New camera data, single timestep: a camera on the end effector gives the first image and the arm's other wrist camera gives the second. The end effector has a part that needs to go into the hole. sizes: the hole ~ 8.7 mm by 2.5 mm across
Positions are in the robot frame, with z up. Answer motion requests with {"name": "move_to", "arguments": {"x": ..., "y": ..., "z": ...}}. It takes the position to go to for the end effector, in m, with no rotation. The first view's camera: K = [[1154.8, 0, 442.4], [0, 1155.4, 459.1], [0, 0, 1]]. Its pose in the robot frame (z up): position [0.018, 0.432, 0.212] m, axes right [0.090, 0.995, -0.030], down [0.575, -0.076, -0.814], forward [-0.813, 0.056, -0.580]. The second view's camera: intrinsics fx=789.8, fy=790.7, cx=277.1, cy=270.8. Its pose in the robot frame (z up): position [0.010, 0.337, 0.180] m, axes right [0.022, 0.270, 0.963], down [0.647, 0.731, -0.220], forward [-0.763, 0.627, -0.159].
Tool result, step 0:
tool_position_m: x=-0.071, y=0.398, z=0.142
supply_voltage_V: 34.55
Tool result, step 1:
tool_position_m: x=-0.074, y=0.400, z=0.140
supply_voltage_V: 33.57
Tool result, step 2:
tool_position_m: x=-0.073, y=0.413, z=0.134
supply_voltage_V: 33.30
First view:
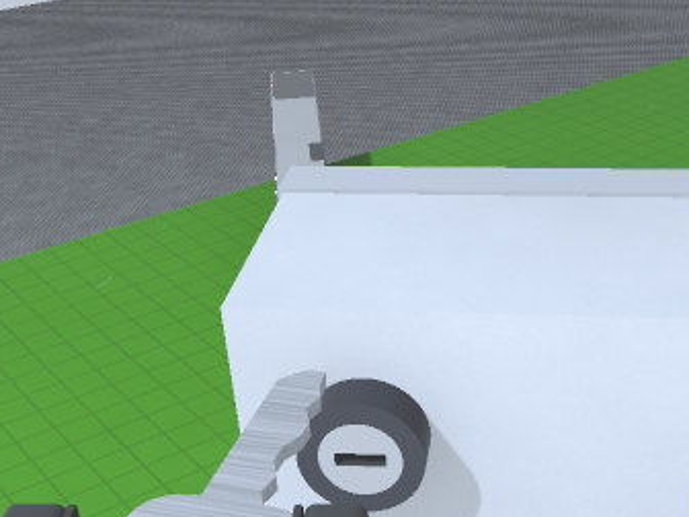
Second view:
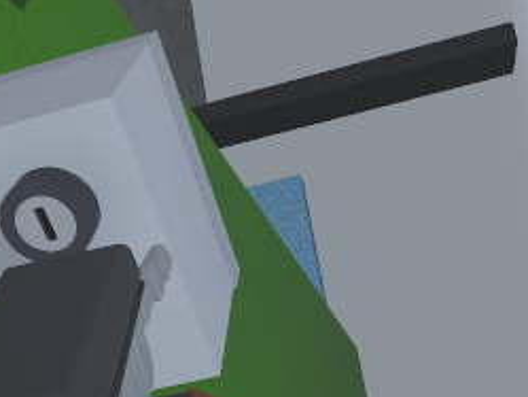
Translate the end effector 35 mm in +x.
{"name": "move_to", "arguments": {"x": -0.038, "y": 0.413, "z": 0.134}}
